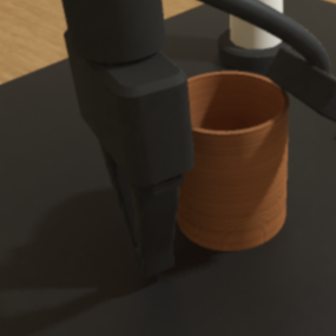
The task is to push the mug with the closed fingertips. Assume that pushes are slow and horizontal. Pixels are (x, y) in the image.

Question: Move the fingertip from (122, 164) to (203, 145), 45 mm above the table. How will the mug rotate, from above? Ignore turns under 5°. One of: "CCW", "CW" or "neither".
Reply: CW

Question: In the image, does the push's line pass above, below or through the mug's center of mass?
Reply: Above it

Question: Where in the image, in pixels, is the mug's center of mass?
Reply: (222, 170)

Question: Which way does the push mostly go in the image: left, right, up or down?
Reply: right
